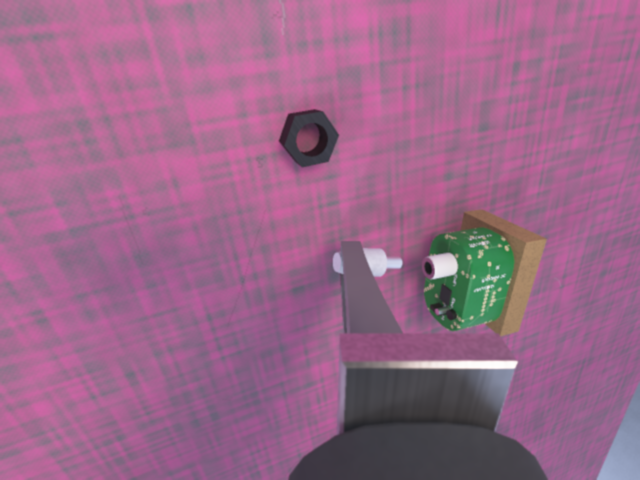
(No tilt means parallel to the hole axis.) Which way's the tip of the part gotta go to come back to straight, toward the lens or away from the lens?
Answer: Toward
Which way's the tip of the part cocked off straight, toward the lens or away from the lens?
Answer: Away
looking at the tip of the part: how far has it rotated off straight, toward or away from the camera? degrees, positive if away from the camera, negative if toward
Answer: +6°
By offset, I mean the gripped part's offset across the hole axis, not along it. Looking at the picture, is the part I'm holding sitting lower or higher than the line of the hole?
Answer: higher
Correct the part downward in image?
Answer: Yes
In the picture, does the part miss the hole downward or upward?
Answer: It misses upward in the picture.
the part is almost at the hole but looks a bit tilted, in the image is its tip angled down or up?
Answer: its tip is angled down.
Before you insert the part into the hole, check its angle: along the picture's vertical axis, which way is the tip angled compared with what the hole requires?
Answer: Down
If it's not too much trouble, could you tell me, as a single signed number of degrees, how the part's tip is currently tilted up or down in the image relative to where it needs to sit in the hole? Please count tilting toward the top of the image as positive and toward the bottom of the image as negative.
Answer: -9°
